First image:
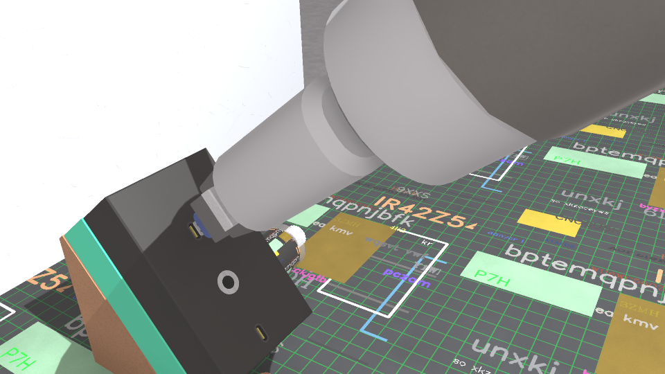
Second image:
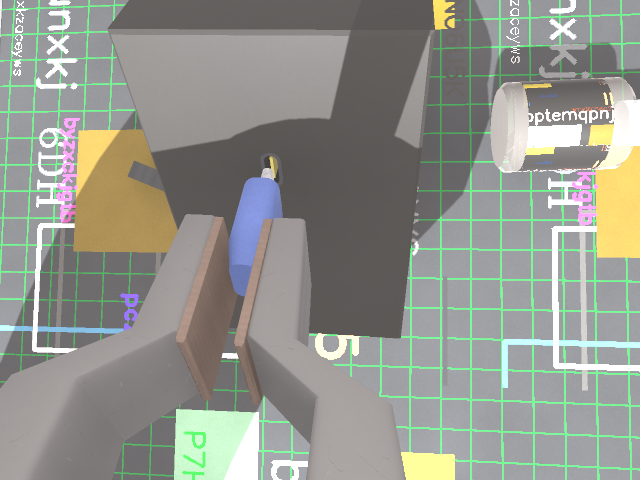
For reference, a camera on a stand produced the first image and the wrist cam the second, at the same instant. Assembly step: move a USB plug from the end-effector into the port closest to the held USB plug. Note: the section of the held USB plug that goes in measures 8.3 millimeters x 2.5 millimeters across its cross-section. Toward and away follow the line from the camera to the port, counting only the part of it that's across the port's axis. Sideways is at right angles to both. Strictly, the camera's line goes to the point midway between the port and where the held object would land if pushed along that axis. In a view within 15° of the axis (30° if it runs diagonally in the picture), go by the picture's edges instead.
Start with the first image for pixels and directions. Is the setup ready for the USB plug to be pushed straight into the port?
Yes. It's lined up and straight, so guide it straight in.
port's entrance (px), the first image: x=194, y=230
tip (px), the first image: x=198, y=228
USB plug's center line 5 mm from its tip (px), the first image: x=202, y=225
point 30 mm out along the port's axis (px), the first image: x=223, y=211
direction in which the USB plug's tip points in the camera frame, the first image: [-0.63, 0.36, 0.68]
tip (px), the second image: x=269, y=180
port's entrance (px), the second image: x=271, y=170
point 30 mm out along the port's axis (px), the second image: x=249, y=261
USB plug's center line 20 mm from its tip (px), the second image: x=255, y=240
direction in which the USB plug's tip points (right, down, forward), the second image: [0.10, -0.74, 0.67]
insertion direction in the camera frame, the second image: [0.10, -0.74, 0.67]
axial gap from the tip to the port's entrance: 3.8 mm
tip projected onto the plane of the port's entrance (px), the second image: x=271, y=170
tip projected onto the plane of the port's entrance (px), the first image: x=194, y=231
